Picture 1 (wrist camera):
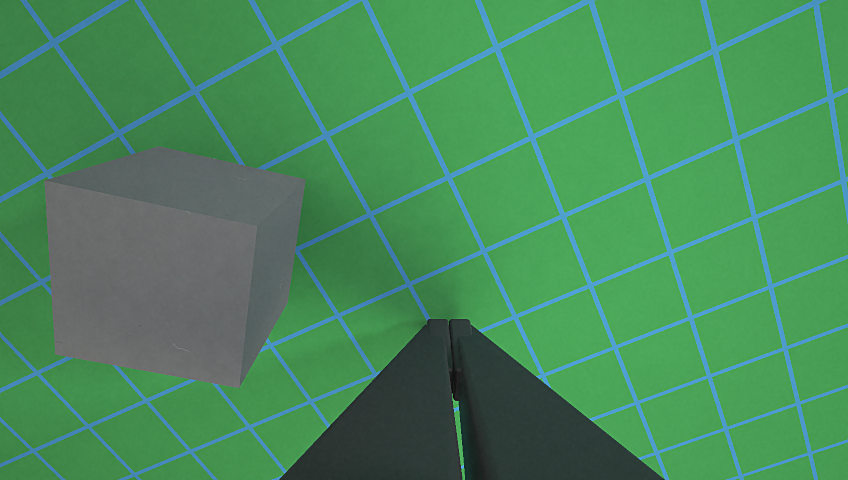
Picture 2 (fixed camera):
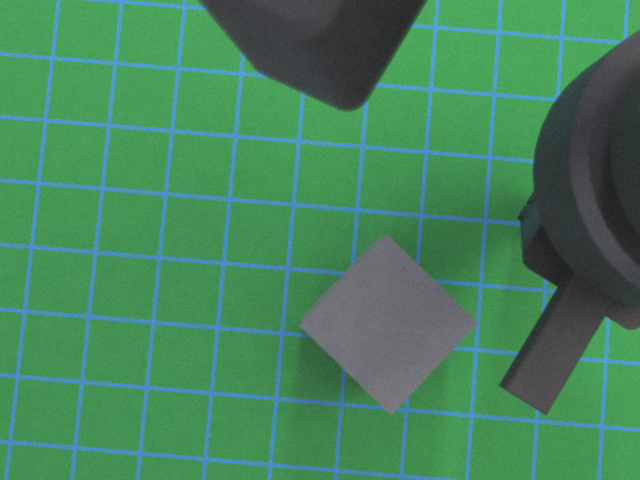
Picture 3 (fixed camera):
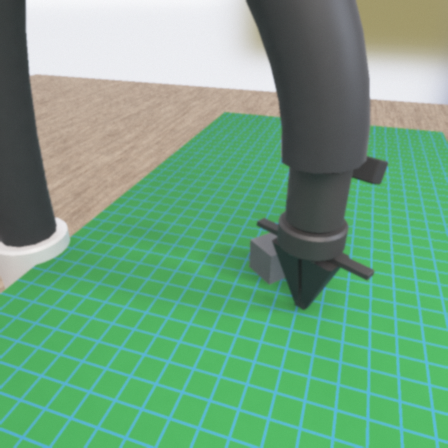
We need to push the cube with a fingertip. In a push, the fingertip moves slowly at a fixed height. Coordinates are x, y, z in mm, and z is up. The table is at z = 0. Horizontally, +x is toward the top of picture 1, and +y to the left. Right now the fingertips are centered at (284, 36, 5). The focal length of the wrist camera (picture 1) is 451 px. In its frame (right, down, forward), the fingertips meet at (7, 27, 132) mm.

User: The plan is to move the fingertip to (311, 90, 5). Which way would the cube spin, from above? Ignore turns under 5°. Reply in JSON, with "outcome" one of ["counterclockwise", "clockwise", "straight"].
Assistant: {"outcome": "straight"}

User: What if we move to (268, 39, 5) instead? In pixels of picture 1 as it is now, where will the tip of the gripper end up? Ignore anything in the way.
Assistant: (436, 379)
